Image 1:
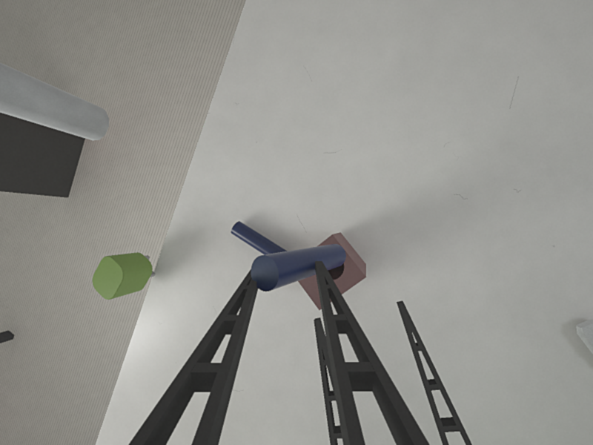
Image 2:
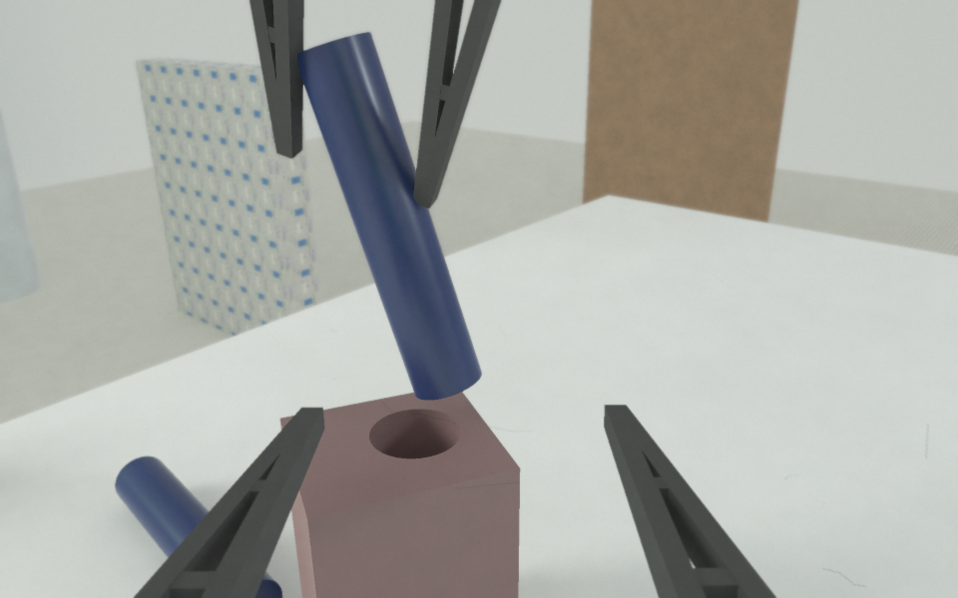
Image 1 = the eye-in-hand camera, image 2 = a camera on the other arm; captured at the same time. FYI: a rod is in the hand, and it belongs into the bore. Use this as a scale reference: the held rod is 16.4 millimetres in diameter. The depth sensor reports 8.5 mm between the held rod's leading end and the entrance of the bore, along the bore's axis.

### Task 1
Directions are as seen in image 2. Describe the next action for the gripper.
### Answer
Tilt the rod's rear end 15.9° to the right and 6.3° nearer to the camera, pivoting on its leading end. Shift the rod 8 mm to the left and 7 mm nearer to the camera. Then push it straight in.
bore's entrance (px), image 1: [330, 266]
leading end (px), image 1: [335, 255]
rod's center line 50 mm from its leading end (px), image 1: [297, 264]
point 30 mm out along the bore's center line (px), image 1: [323, 274]
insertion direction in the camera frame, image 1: [0.28, 0.00, 0.96]
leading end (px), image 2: [448, 382]
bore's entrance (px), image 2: [415, 432]
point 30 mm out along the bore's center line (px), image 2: [409, 310]
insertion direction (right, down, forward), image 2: [0.01, 0.93, 0.38]
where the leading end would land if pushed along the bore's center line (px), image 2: [449, 414]
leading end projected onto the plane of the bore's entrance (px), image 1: [336, 253]

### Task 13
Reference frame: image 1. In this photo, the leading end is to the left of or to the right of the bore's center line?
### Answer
right

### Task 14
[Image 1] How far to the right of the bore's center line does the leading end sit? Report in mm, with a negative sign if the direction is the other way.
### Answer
5
